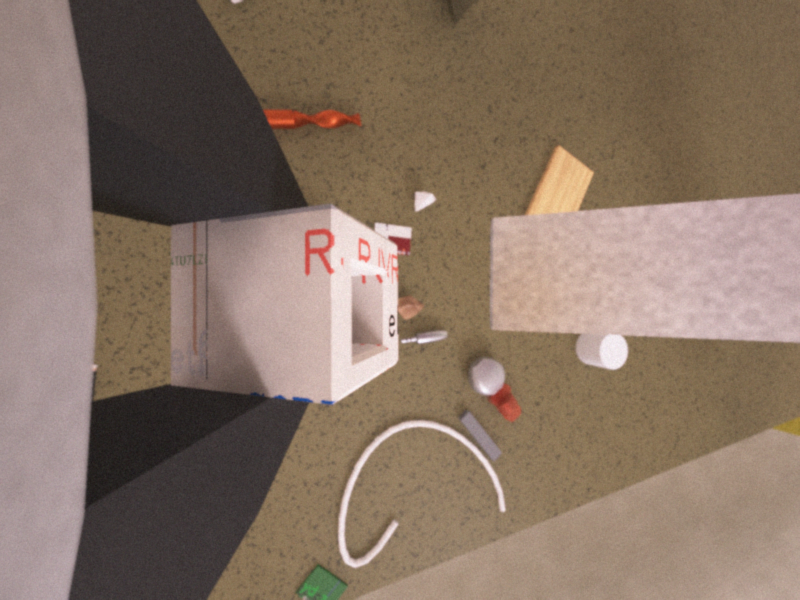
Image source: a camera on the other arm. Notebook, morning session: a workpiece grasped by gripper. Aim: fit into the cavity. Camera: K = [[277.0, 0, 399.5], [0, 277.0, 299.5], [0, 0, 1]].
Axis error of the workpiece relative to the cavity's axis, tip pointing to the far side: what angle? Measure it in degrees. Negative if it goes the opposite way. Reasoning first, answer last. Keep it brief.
If it were straight, the workpiece would be seen about 90° from end-on
It's seen about 90° from end-on
Its tail end leans 90 - 90 = 0°
So: 0
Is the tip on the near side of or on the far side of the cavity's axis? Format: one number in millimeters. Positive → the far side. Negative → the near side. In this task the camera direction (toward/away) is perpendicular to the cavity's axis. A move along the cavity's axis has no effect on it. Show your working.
Tip at (490, 278), cavity at (373, 310)
Gap along the axis ≈ 21.2 mm
Pushed straight in, it lands at (365, 282)
Its miss has a component of 6.9 px to the near side
Scale that way ≈ 2.25 px/mm
Offset = 6.9 / 2.25 = 3.1 mm
So: -3.1
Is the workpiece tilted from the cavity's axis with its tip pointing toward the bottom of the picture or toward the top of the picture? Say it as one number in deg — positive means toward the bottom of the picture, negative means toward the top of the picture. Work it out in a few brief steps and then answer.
Tip at (490, 278)
30 mm back along its center line: (749, 274)
If it were straight, that would be at (749, 269)
The difference has a component of 5.0 px toward the bottom of the picture
At about 8.22 px/mm, that's 5.0 / 8.22 = 0.6 mm
Its tail end leans asin(0.6 / 30) = 1° that way, so its tip points toward the top of the picture
So: -1
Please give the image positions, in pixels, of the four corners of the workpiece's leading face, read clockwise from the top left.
(490, 218), (490, 241), (490, 322), (489, 329)
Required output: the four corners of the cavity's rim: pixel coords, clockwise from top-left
(354, 265), (387, 274), (387, 344), (354, 358)
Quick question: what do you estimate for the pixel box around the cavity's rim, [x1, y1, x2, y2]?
[354, 265, 387, 358]
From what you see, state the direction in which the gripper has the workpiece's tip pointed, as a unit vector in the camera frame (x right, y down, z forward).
[-0.95, -0.01, 0.31]
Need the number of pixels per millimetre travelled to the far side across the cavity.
2.1
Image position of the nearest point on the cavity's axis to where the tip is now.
(490, 310)
